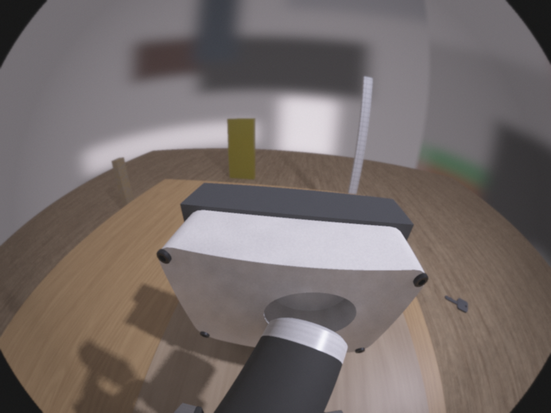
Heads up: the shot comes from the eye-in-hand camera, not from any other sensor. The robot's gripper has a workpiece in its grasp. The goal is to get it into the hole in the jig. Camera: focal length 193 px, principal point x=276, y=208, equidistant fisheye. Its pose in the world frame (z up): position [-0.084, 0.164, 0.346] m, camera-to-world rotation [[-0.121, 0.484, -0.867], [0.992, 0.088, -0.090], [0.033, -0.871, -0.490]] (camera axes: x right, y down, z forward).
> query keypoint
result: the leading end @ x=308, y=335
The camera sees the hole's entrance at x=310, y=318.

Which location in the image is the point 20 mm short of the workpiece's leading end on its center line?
x=291, y=373
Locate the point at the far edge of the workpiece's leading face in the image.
x=308, y=345
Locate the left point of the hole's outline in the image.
x=264, y=317
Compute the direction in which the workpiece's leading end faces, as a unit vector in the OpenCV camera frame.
[0.42, -0.54, 0.73]
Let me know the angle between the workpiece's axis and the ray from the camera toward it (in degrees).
72°
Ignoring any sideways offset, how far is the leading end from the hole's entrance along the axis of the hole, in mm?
7 mm
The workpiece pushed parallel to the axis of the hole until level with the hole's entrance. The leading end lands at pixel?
x=308, y=322
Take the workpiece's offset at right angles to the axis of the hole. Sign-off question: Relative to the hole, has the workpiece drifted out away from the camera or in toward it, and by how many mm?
Out away from the camera, 4 mm
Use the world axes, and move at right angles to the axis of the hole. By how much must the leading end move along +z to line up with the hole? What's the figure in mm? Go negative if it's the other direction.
+5
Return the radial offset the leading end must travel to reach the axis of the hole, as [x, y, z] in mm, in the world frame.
[0.0, -0.1, 4.5]
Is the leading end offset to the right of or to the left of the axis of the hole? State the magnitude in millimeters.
left, 1 mm
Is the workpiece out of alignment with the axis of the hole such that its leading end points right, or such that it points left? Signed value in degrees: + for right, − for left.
+19
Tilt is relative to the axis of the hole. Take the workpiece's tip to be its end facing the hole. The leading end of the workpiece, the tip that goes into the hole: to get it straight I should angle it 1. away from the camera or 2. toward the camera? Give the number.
1
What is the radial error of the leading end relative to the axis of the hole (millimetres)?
5 mm
